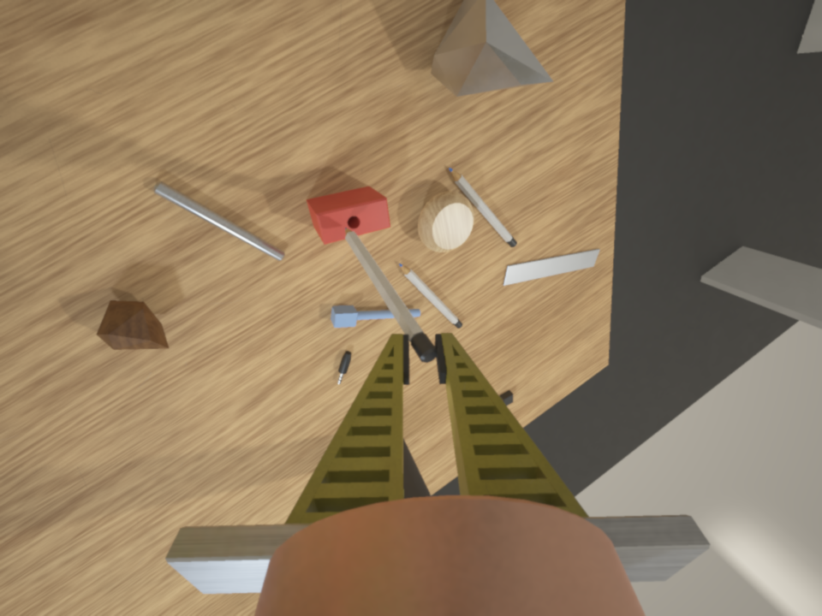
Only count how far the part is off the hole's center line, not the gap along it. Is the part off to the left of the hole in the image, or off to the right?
It's off to the left.
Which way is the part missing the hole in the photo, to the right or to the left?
It's missing it to the left.
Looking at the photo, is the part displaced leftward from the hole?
Yes
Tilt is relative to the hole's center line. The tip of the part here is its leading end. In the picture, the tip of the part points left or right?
left
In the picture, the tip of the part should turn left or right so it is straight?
right
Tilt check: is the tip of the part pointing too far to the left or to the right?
left
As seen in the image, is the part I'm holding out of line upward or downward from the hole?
downward
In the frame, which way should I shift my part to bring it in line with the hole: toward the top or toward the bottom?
top
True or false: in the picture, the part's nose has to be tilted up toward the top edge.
False
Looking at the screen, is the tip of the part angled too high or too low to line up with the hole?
Too high
